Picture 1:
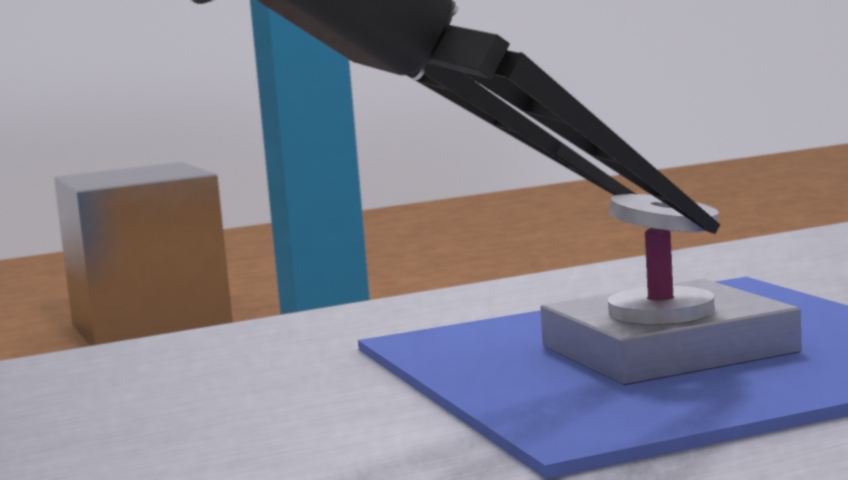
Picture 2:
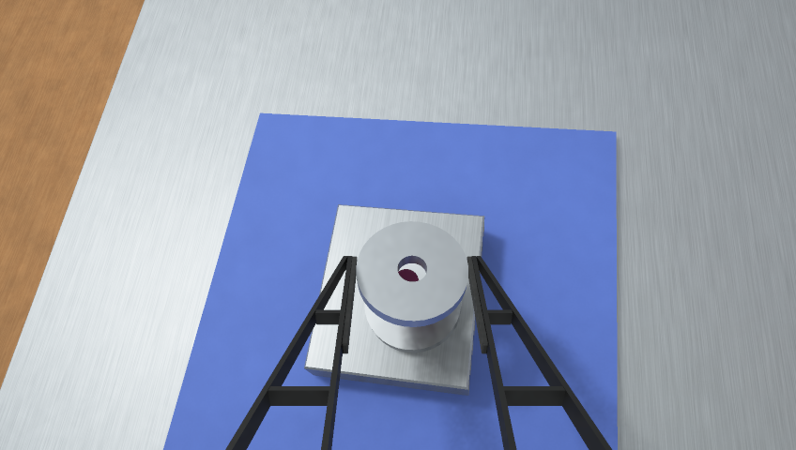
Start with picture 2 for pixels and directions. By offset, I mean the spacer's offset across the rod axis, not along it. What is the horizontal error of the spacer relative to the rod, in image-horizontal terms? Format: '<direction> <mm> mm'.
right 2.7 mm

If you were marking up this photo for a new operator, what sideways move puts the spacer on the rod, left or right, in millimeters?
Left, 2.7 mm

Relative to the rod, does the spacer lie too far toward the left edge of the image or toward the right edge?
It lies too far toward the right edge.

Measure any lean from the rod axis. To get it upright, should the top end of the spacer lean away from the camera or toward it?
toward

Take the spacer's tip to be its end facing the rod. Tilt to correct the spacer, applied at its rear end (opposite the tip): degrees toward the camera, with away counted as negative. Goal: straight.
6°

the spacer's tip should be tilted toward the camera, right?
no

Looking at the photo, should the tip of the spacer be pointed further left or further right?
It should be pointed further right.
